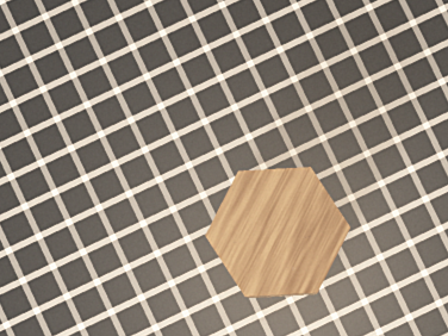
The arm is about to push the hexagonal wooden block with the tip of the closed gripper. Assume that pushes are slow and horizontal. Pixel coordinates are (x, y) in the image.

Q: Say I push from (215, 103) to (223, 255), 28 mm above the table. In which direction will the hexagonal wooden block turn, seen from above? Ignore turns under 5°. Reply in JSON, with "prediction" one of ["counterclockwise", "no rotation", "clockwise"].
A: {"prediction": "counterclockwise"}
